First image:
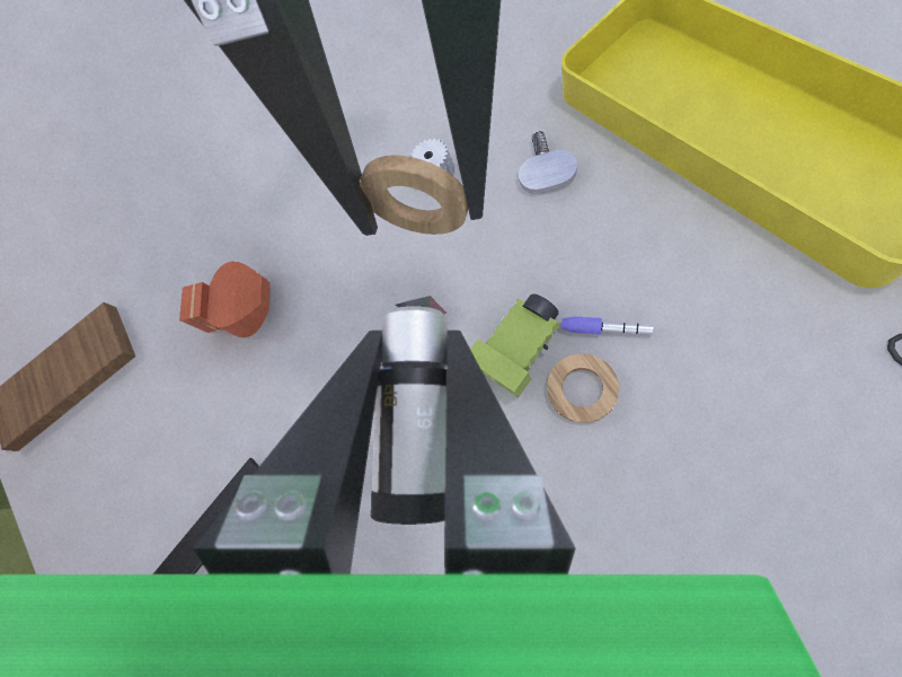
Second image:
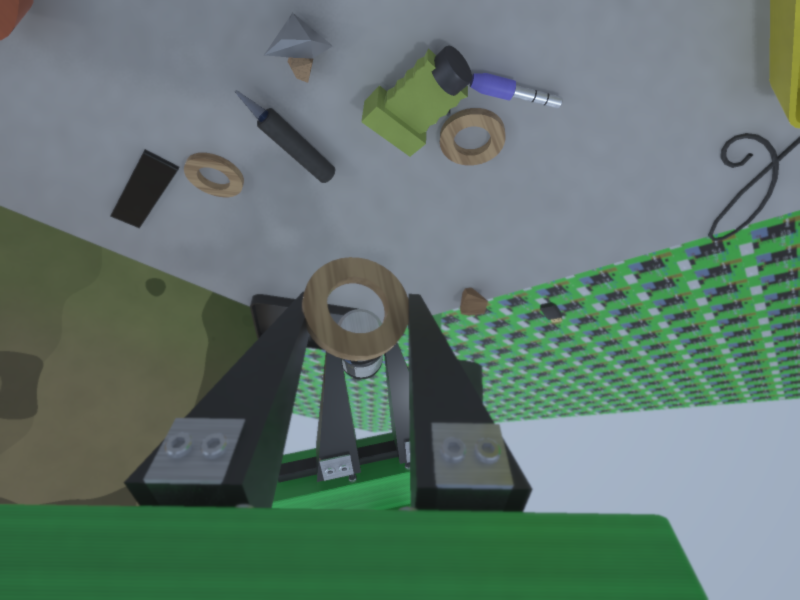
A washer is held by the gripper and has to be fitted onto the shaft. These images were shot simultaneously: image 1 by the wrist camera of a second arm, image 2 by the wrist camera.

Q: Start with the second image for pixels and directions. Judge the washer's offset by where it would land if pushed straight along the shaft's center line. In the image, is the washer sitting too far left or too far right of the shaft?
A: Left
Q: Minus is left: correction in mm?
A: 1 mm
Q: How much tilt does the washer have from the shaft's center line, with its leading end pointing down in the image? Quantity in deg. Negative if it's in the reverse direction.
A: 6.3
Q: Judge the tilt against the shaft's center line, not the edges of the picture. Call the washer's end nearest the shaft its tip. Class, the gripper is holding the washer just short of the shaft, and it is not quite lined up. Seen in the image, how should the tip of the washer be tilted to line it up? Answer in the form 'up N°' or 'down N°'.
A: up 6.3°
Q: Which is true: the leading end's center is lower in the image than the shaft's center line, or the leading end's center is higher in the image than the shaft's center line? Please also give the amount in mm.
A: Lower, 3 mm
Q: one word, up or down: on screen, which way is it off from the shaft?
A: down
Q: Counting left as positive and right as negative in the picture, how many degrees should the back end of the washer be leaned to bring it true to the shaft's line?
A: 12.4°
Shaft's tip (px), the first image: [415, 313]
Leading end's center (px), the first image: [412, 205]
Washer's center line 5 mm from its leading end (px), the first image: [415, 194]
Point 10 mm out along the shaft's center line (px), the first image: [415, 287]
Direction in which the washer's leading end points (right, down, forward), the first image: [-0.23, 0.94, -0.26]
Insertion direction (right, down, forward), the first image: [0.00, 0.98, -0.21]
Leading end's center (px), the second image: [355, 310]
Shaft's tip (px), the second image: [359, 330]
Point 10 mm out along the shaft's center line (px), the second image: [359, 324]
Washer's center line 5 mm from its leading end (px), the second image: [357, 305]
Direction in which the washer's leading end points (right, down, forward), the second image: [-0.29, 0.42, 0.86]
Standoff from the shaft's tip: 41 mm
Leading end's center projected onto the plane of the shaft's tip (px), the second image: [357, 336]
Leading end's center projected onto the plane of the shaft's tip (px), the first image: [410, 311]
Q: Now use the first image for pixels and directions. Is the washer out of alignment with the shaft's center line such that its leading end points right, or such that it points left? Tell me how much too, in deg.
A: Left, 13.7 degrees
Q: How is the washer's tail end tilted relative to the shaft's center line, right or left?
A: Right
